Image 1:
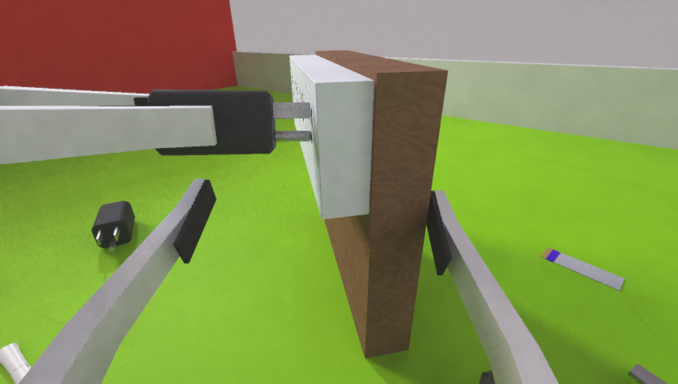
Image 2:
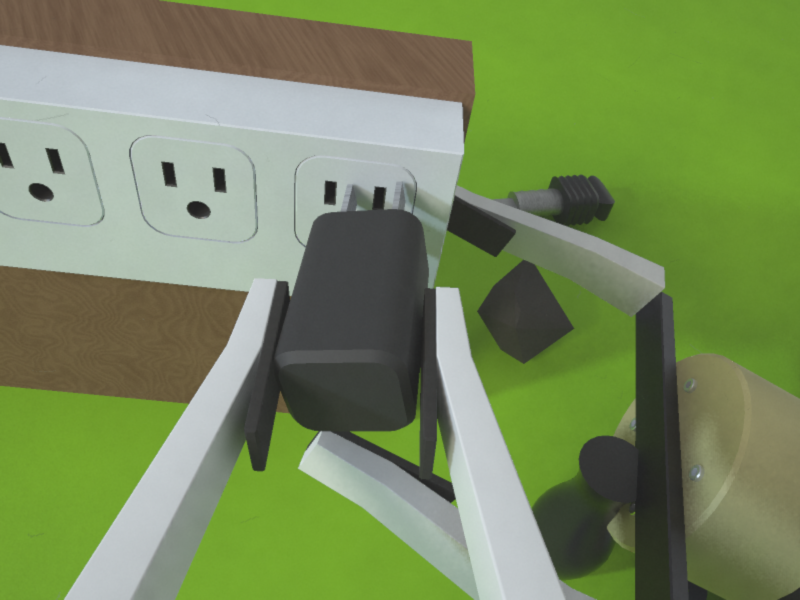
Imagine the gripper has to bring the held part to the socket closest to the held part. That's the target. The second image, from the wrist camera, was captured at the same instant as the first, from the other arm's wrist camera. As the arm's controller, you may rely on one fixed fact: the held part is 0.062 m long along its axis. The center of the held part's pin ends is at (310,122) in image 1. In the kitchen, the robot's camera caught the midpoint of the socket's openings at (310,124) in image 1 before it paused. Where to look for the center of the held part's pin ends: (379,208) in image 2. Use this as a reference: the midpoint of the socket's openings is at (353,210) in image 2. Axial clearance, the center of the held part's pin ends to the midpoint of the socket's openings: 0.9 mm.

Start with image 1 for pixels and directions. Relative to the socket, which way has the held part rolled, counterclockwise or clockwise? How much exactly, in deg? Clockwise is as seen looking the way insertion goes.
Counterclockwise, 15 degrees
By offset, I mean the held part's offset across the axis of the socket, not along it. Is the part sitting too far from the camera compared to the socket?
No
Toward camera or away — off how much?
7 mm toward the camera.
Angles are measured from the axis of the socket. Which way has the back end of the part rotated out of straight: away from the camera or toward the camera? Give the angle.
Away from the camera, 3°
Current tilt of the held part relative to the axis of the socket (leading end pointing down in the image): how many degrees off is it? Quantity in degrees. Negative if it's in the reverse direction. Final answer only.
+3
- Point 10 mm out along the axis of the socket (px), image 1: (289,126)
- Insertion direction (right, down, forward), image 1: [0.98, -0.10, 0.17]
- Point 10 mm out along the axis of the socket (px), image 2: (350,236)
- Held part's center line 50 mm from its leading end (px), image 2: (352,353)
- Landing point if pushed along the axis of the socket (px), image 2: (379,205)
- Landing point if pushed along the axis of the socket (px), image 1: (312,122)
